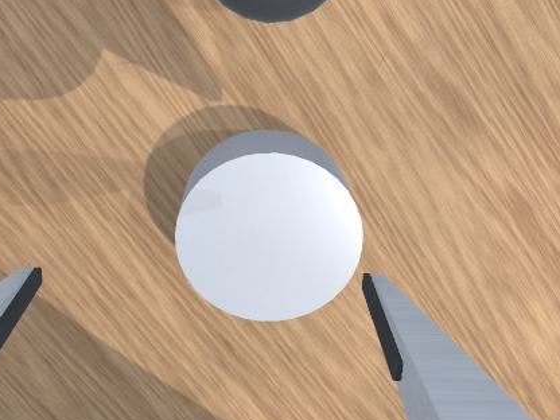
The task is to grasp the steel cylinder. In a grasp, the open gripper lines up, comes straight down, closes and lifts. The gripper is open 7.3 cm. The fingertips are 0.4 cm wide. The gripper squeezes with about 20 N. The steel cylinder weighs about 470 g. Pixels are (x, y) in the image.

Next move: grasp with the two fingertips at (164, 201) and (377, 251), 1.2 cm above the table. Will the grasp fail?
No
